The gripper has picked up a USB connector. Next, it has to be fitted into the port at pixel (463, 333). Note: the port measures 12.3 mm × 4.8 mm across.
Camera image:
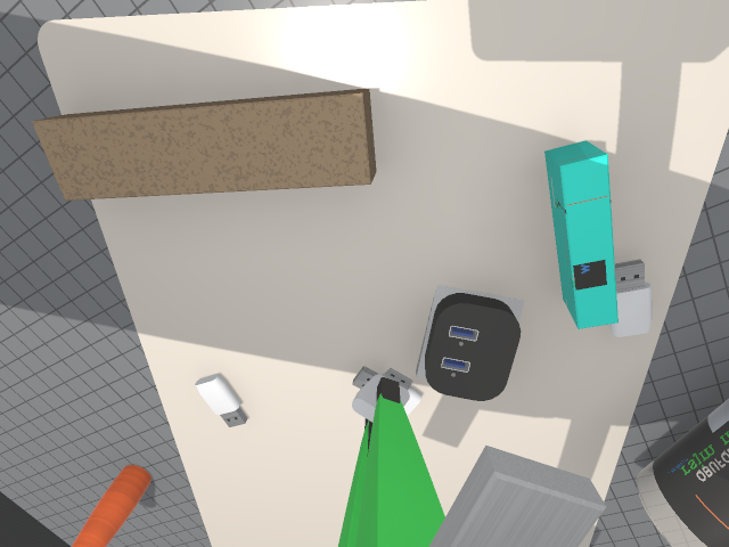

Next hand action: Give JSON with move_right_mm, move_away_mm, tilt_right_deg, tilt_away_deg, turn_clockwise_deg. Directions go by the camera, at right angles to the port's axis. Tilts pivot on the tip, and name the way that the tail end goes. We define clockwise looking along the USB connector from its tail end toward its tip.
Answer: {"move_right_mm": 30.4, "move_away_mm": -16.4, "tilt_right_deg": 16, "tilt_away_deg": 9, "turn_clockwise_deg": -11}

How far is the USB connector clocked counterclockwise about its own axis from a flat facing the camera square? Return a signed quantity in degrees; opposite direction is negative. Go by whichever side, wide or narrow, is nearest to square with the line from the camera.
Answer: 14

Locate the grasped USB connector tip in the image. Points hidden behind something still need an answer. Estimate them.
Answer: (399, 377)

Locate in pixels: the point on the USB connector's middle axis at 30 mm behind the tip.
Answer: (375, 405)

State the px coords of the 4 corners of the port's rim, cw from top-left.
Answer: (451, 326), (478, 331), (475, 340), (449, 335)

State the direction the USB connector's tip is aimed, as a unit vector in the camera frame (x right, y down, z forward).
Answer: [0.38, -0.16, 0.91]

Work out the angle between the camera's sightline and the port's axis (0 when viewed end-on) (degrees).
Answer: 25°

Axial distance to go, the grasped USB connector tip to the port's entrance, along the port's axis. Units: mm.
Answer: 8 mm

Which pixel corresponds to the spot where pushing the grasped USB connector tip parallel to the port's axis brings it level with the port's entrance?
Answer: (400, 368)
